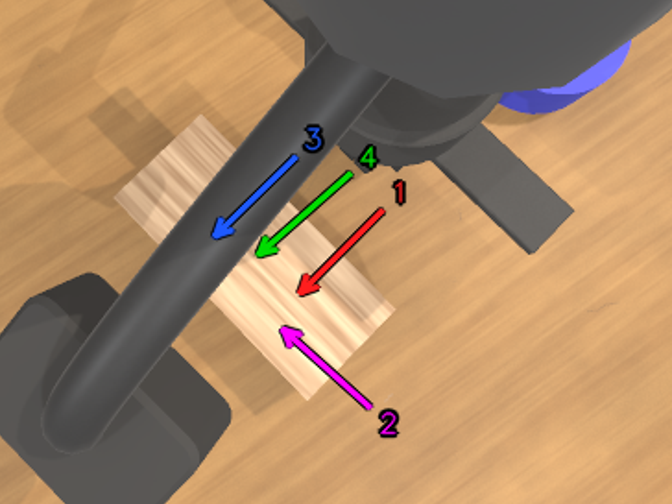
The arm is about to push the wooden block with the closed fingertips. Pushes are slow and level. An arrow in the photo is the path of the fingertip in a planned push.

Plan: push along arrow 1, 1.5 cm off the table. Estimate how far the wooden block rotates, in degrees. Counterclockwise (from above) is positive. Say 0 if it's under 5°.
-23
